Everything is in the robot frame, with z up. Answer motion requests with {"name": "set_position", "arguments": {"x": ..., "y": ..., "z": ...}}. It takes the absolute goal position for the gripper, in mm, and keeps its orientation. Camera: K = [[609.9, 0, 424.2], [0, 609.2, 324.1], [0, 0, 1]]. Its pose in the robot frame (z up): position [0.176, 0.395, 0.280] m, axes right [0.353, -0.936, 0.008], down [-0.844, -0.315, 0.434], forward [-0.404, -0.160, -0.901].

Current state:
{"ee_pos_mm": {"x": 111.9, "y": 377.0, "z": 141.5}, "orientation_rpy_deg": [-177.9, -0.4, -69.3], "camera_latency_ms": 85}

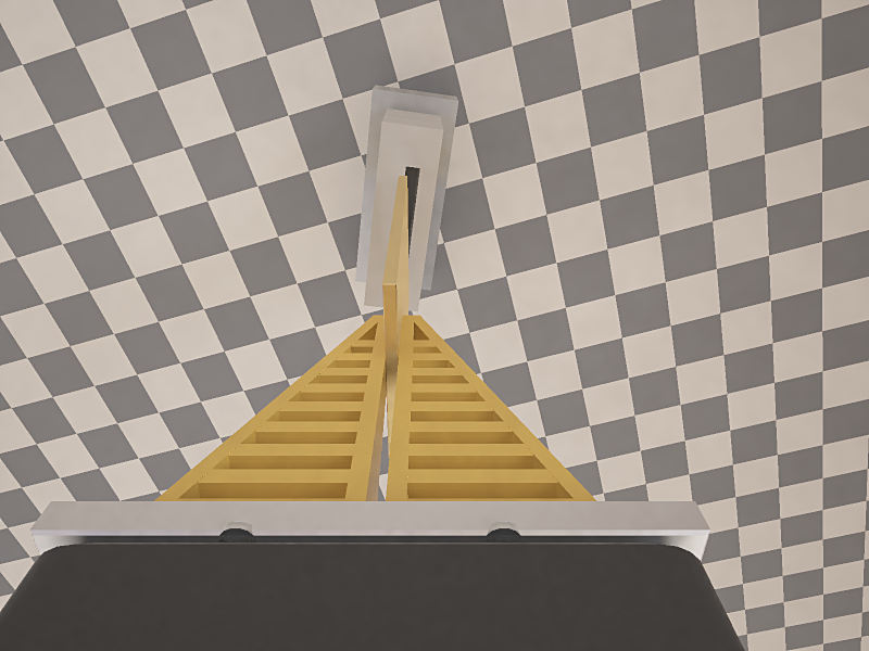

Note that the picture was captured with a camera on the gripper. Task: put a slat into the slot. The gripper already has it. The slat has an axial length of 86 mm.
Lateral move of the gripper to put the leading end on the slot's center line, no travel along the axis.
{"name": "set_position", "arguments": {"x": 111.9, "y": 376.9, "z": 141.5}}
